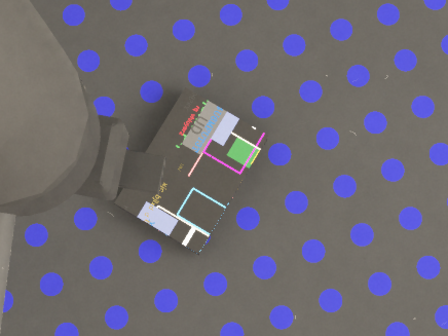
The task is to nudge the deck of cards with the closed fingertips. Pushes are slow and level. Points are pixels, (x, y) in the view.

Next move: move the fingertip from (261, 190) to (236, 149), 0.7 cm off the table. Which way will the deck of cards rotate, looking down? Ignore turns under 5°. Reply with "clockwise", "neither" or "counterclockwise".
counterclockwise
